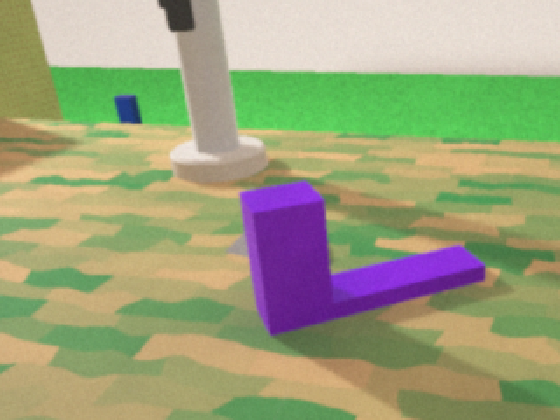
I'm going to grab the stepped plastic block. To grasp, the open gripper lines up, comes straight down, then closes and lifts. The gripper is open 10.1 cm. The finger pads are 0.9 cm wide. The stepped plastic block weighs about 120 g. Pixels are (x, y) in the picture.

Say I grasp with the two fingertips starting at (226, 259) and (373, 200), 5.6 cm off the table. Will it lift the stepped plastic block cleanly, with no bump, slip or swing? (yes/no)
yes
